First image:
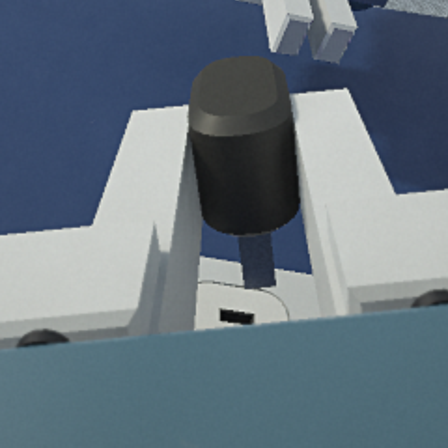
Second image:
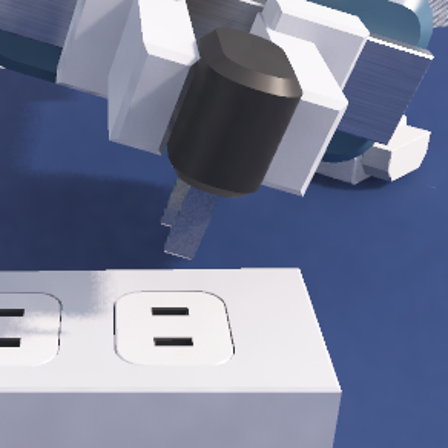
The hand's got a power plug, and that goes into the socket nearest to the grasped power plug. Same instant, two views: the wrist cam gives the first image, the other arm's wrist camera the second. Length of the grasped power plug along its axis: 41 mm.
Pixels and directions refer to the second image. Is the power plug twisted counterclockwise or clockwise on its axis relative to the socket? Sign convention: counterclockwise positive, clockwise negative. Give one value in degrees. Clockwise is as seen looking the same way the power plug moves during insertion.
0

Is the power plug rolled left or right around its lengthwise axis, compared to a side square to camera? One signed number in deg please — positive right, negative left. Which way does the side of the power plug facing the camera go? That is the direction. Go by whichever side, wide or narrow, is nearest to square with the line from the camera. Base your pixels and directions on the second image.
13

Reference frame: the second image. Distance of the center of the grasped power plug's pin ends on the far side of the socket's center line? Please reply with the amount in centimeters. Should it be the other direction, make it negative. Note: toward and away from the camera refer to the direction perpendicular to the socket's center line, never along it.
-0.01

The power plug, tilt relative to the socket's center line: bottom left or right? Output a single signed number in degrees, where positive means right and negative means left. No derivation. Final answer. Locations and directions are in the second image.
-18

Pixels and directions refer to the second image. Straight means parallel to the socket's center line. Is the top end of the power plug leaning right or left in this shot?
Right.
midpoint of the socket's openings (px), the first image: [237, 341]
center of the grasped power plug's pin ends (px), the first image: [258, 262]
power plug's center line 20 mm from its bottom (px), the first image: [249, 180]
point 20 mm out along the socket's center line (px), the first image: [257, 268]
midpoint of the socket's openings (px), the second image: [171, 326]
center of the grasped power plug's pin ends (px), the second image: [175, 240]
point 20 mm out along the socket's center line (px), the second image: [175, 245]
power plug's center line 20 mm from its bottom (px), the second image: [211, 154]
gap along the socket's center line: 2.13 cm
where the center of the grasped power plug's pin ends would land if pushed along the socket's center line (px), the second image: [171, 326]
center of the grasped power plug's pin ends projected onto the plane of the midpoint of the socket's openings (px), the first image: [237, 341]
